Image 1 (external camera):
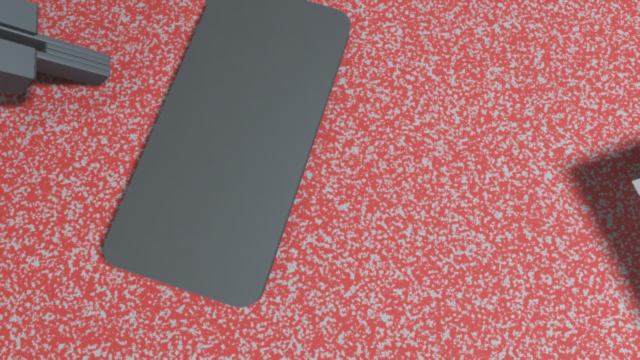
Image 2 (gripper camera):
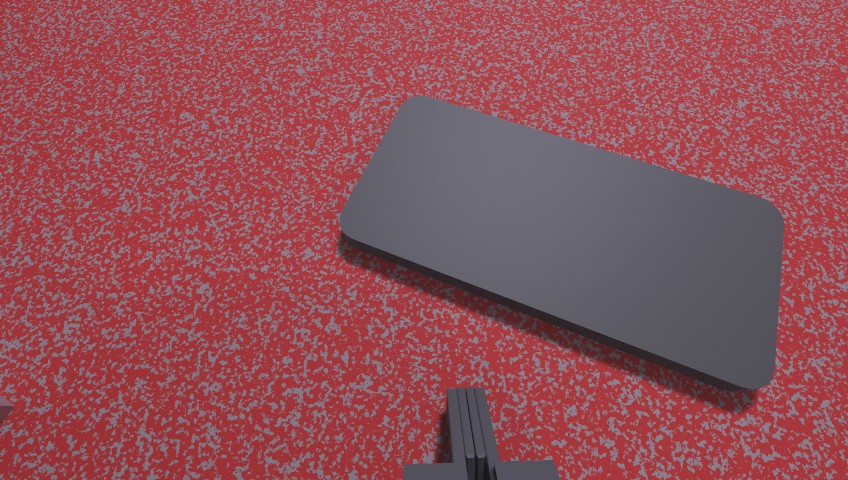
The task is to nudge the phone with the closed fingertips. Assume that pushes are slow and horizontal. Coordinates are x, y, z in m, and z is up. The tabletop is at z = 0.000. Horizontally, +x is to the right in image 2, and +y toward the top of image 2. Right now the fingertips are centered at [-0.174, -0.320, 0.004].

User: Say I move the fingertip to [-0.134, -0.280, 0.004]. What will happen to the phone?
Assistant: It slides, and turns counterclockwise by about 15° (seen from above).

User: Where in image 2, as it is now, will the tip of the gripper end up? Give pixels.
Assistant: [582, 273]
